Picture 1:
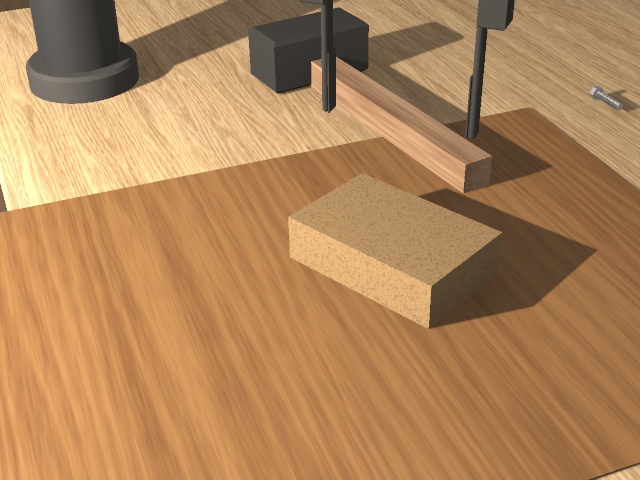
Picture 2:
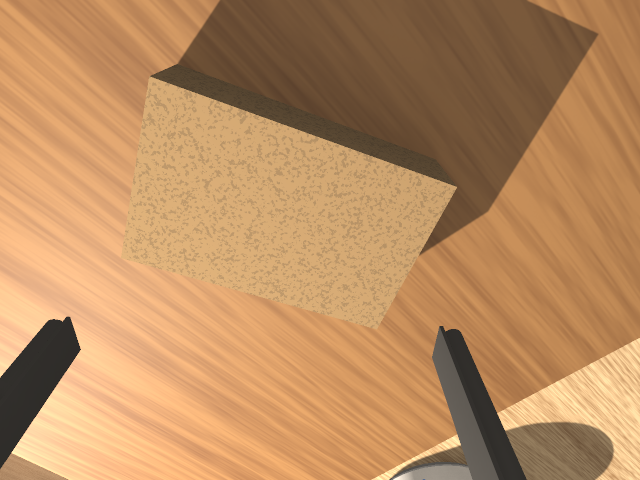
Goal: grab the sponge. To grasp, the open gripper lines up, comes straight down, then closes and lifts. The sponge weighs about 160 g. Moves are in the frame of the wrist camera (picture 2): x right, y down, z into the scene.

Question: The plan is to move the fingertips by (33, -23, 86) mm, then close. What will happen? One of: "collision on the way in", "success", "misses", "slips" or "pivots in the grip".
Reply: collision on the way in

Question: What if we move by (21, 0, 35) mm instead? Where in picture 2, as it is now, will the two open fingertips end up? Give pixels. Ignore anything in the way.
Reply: (213, 307) and (471, 313)

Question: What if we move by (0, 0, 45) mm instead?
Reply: (158, 301) and (397, 308)
